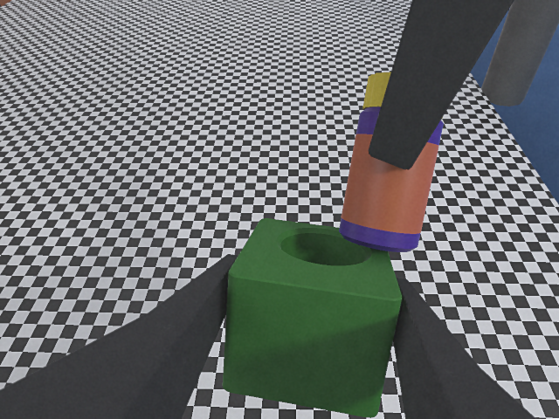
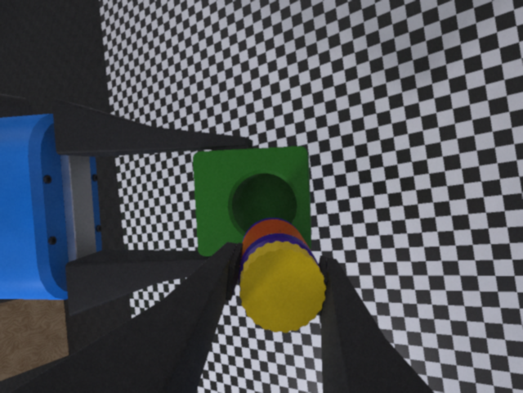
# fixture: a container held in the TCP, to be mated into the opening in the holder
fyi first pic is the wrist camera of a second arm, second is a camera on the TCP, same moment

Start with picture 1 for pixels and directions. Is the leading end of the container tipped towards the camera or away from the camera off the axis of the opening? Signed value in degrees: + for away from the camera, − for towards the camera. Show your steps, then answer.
If it were straight, the container would be seen about 70° from end-on
It's seen about 80° from end-on
Its tail end leans 80 - 70 = 10° away from the camera, so its leading end points towards the camera
Answer: -10

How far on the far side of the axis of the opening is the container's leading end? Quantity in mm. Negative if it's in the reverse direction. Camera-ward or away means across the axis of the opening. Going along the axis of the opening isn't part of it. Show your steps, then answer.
Leading end at (376, 242), opening at (323, 244)
Gap along the axis ≈ 2.5 mm
Pushed straight in, it lands at (375, 248)
Its miss has a component of 5.2 px away from the camera
Scale that way ≈ 0.91 px/mm
Offset = 5.2 / 0.91 = 5.7 mm
Answer: 5.7
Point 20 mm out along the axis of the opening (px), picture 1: (330, 196)
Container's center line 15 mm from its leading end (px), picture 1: (383, 206)
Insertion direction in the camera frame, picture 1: [-0.09, 0.95, 0.30]
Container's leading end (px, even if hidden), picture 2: (272, 247)
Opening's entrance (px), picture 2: (263, 206)
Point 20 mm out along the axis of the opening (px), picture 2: (257, 210)
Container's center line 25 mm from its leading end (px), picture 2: (275, 260)
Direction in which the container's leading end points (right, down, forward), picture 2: [-0.03, -0.10, 0.99]
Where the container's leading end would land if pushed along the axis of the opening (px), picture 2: (272, 246)

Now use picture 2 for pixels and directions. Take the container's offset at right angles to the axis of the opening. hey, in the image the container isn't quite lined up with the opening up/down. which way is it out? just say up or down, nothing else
down

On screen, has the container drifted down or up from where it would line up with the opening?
Down

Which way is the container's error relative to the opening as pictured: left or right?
Right

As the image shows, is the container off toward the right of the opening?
Yes
